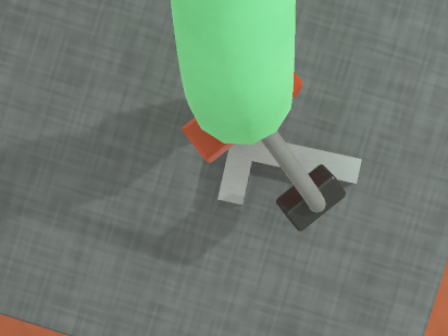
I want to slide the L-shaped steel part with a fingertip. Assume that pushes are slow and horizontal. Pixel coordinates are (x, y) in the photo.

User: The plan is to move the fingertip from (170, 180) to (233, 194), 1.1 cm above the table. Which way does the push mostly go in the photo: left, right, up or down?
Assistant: right

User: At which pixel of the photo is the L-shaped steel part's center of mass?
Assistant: (279, 163)

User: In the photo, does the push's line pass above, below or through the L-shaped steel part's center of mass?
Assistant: Below it

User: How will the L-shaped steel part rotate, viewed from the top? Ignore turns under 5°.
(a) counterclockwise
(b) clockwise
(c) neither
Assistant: a
